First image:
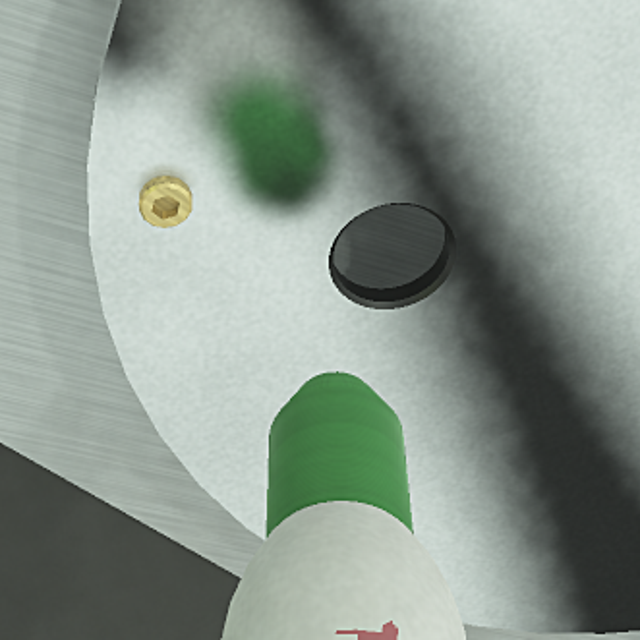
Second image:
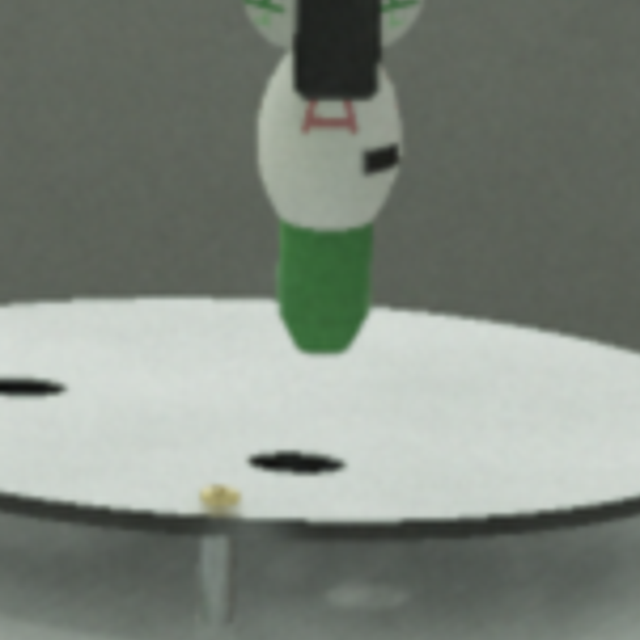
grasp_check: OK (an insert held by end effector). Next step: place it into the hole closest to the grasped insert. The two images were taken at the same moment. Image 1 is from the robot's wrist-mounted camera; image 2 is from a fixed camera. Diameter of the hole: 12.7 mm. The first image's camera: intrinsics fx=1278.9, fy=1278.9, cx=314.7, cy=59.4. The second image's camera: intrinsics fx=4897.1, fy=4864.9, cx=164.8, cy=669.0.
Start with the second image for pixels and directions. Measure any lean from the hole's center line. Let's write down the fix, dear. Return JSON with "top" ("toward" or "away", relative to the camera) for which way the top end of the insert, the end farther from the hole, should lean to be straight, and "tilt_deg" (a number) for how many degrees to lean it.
{"top": "away", "tilt_deg": 7}

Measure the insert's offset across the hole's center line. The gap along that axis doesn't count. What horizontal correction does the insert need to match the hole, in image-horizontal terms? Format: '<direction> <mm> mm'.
left 2.7 mm

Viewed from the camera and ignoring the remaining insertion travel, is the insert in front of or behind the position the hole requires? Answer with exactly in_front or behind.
in_front

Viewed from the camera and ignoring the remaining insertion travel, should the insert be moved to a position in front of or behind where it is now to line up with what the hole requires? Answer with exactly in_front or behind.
behind
